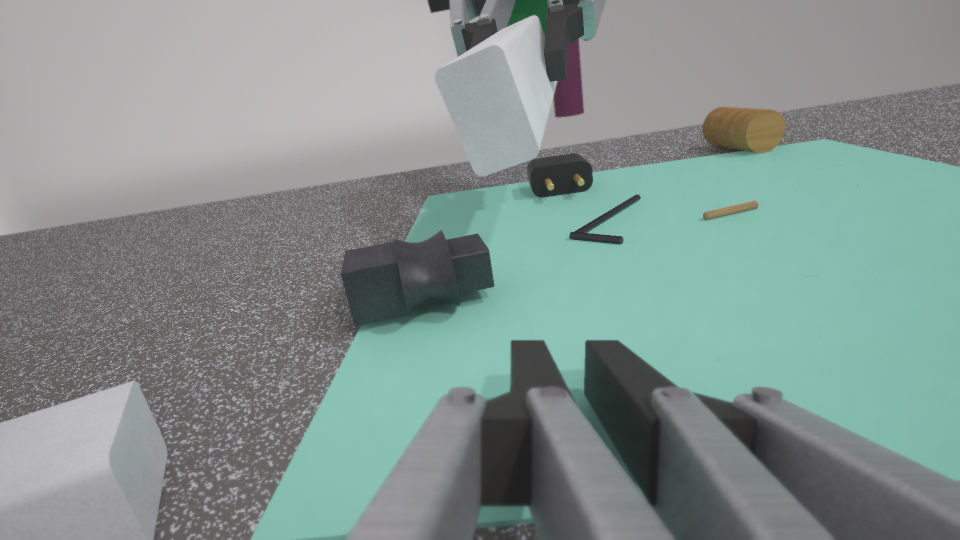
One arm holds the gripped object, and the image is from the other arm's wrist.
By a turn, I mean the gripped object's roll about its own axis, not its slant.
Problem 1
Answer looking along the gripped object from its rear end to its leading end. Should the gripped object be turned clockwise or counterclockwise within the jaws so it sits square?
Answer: Counterclockwise
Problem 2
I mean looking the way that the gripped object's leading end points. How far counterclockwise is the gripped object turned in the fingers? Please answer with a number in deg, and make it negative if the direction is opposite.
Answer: -13.0
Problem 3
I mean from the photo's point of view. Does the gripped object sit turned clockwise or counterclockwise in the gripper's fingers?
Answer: Counterclockwise
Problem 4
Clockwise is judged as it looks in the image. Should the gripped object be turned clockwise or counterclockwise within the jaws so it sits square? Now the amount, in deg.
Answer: Clockwise, 13.0 degrees
